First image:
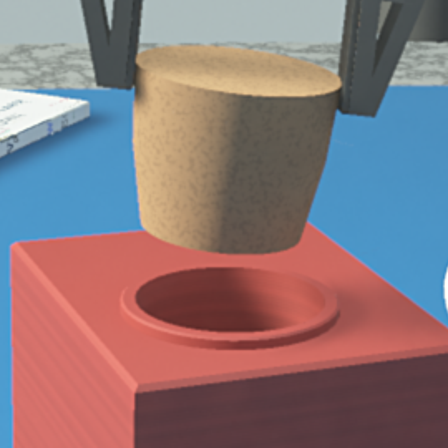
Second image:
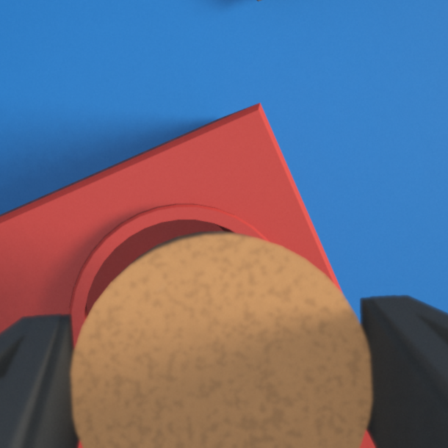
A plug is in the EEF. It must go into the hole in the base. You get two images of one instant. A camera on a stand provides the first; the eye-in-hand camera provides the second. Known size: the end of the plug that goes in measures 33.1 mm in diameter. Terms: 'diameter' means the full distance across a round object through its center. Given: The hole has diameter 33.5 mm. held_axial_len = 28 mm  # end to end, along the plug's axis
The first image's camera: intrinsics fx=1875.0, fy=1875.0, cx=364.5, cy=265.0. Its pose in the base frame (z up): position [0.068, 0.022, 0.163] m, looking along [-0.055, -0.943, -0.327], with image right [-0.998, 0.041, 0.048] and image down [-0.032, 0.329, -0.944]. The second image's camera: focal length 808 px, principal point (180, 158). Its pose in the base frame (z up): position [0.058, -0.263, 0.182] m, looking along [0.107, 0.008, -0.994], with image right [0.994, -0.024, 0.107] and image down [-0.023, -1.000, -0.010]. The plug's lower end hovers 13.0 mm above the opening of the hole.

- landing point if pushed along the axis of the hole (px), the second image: (196, 315)
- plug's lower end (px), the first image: (221, 228)
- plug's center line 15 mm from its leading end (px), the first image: (230, 145)
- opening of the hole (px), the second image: (185, 320)
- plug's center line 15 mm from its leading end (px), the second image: (214, 356)
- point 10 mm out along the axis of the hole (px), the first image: (231, 244)
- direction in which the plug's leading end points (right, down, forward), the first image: [-0.13, 0.94, 0.31]
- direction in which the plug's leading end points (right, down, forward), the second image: [-0.02, -0.01, 1.00]
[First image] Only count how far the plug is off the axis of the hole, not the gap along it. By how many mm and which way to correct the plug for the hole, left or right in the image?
1.9 mm right
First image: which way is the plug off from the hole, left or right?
left
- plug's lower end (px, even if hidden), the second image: (207, 331)
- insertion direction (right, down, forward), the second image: [-0.11, 0.01, 0.99]
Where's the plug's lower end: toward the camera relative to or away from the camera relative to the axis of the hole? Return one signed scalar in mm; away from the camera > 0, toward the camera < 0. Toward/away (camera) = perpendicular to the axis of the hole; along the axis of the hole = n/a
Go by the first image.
-0.6
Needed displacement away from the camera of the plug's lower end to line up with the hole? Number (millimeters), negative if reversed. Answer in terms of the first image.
0.6
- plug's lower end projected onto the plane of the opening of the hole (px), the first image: (219, 299)
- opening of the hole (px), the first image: (230, 298)
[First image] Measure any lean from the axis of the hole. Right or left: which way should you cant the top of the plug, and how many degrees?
Left, 5 degrees
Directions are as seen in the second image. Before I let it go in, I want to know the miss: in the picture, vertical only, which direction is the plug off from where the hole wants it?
Up
